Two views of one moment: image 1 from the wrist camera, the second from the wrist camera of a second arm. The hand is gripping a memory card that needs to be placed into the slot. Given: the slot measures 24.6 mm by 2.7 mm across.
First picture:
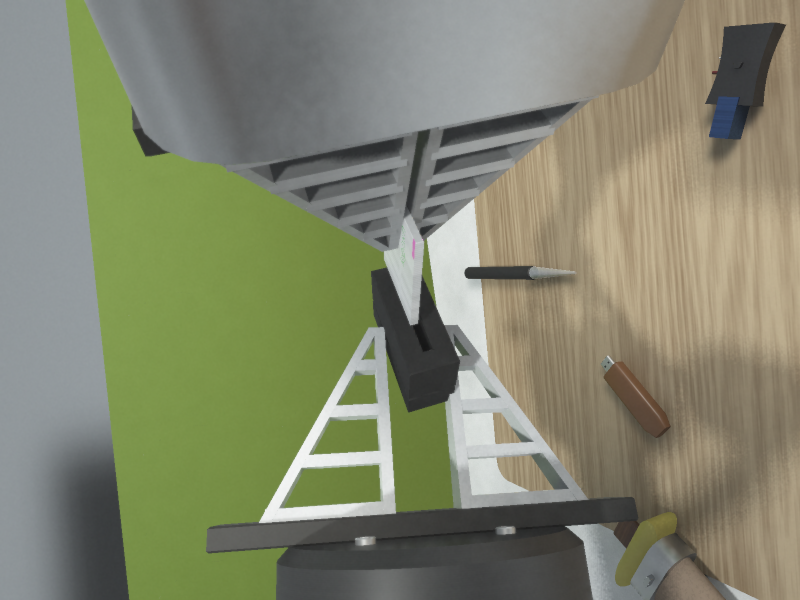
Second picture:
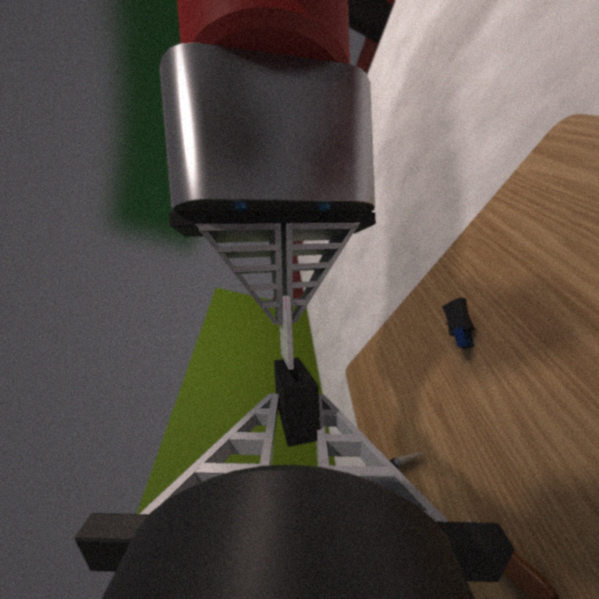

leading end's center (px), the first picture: (400, 290)
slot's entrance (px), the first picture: (413, 312)
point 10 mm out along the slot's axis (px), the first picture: (413, 290)
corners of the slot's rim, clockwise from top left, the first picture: (394, 280), (403, 277), (432, 348), (423, 351)
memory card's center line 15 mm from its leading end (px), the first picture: (401, 254)
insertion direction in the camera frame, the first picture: [-0.01, 0.59, 0.81]
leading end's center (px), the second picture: (286, 360)
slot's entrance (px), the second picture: (292, 370)
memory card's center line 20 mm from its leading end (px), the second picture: (284, 320)
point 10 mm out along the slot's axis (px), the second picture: (291, 349)
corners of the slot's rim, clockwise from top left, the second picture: (285, 362), (290, 361), (301, 380), (295, 381)
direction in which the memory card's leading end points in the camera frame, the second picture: [0.04, 1.00, 0.06]
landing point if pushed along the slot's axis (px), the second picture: (287, 365)
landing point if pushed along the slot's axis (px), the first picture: (400, 295)

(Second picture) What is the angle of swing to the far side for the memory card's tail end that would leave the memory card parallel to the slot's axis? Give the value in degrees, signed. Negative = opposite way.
0

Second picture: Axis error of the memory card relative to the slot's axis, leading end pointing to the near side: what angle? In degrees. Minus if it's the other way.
0

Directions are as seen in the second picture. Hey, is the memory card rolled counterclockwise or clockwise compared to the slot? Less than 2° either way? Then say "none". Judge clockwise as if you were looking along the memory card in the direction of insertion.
none

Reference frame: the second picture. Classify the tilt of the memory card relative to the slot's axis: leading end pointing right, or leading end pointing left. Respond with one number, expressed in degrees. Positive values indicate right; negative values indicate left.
-1

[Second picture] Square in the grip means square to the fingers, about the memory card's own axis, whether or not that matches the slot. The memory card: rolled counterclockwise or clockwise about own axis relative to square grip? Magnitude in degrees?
0°

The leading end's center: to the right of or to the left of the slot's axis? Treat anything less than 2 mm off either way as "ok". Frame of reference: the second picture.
left

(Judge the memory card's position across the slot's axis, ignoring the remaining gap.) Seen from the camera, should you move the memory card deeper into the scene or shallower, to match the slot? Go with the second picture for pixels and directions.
Shallower

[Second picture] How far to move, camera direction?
6.4 mm toward the camera.

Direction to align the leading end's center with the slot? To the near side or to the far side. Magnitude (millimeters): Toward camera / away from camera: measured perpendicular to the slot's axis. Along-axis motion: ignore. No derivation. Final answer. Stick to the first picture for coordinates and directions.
5.8 mm to the near side
